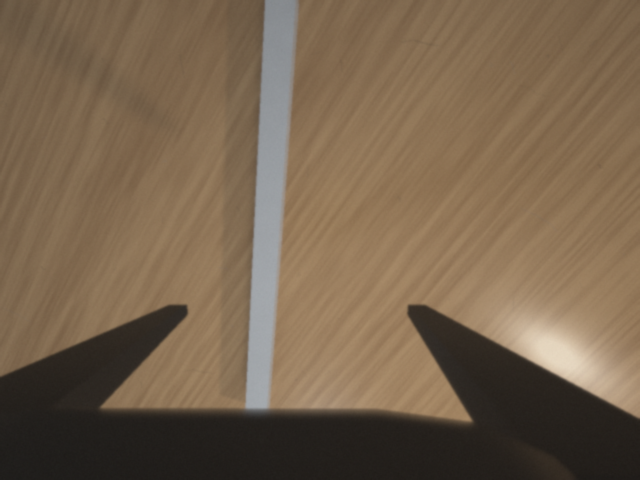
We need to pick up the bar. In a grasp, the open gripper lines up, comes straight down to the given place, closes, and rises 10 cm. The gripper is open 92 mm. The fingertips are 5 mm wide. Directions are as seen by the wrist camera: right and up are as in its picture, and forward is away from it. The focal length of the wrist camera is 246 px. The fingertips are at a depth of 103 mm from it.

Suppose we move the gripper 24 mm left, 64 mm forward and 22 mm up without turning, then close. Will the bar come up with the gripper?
Yes.

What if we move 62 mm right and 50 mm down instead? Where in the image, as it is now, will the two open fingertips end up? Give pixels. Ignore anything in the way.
(335, 426) and (554, 427)

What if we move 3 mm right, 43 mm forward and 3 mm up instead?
(231, 283) and (386, 283)

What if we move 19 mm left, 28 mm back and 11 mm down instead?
(74, 371) and (377, 372)

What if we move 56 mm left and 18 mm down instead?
(54, 350) and (273, 350)

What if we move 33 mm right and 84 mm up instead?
(265, 109) and (485, 108)
